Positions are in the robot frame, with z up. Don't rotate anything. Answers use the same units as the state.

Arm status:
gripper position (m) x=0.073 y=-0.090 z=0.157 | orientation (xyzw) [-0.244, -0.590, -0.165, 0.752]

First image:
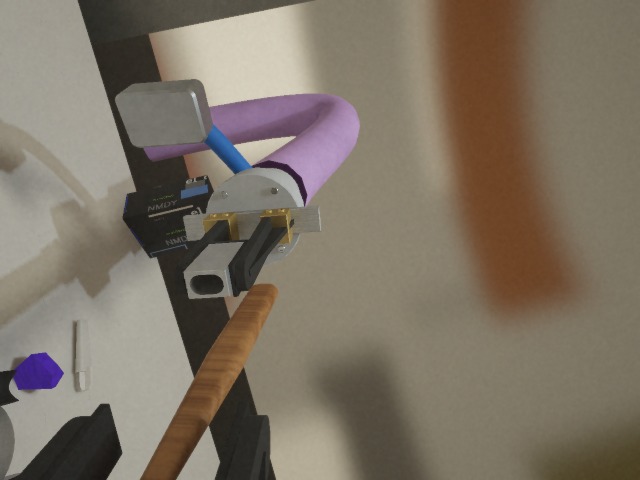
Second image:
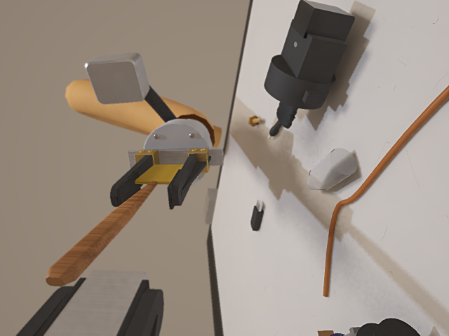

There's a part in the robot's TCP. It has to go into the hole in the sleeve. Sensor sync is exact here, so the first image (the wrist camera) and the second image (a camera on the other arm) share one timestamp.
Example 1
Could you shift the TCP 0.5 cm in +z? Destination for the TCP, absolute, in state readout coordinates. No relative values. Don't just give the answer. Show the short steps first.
Now at x=0.073 y=-0.090 z=0.157
Move by x=0.000 y=0.000 z=0.005
x: 0.073 + 0.000 = 0.073
y: -0.090 + 0.000 = -0.090
z: 0.157 + 0.005 = 0.162
So: x=0.073 y=-0.090 z=0.162
